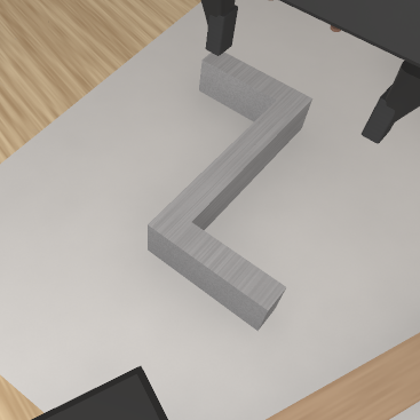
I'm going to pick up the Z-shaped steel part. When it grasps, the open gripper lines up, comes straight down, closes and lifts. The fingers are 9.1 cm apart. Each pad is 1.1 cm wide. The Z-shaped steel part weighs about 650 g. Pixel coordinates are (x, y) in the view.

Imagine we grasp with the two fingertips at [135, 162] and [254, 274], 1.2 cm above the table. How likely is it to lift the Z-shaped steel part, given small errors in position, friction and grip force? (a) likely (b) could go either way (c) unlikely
c
